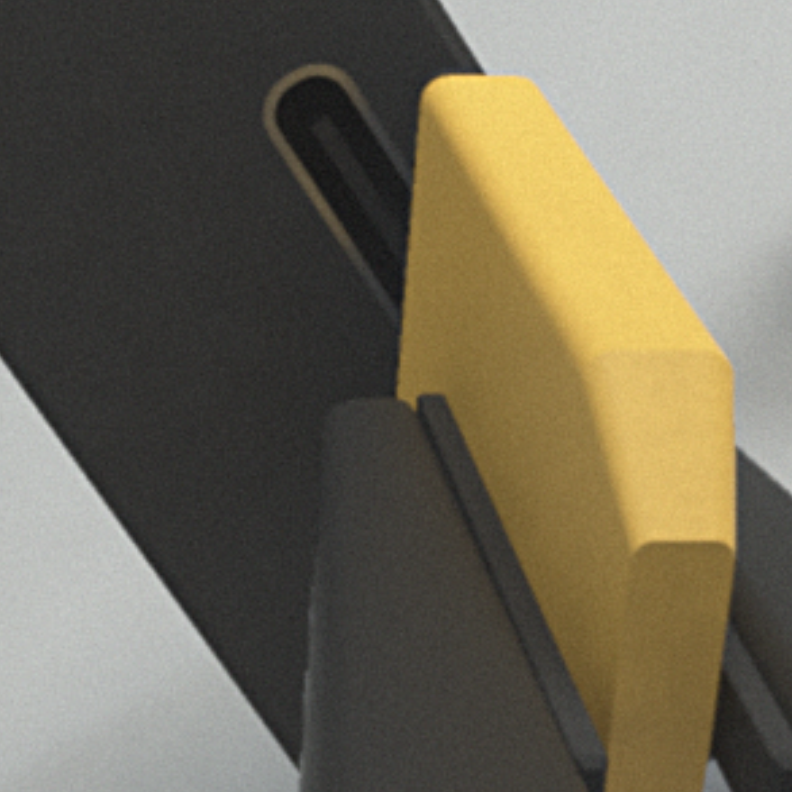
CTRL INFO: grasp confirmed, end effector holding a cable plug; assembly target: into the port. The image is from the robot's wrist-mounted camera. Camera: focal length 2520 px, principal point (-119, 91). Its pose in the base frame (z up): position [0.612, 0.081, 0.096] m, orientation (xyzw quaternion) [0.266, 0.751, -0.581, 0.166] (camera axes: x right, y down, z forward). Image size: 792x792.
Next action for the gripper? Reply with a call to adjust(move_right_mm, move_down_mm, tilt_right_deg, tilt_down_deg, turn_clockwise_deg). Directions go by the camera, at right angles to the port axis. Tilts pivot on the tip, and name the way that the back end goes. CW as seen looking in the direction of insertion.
adjust(-0.2, -0.3, 2, -3, -34)
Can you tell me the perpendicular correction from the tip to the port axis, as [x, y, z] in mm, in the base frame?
[0.0, 0.0, 0.3]
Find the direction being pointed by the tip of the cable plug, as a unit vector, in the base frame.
[-0.26, -0.96, 0.02]
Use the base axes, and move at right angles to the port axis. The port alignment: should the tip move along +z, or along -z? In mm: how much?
0.3 mm +z
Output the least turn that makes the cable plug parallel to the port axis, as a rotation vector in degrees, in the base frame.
[1, 0, 4]
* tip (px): (433, 295)
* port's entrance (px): (420, 276)
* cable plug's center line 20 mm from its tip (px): (508, 450)
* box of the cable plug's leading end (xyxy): [386, 68, 484, 508]
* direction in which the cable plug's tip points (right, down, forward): [0.00, -0.35, 0.94]
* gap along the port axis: 2.7 mm
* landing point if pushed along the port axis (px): (423, 280)
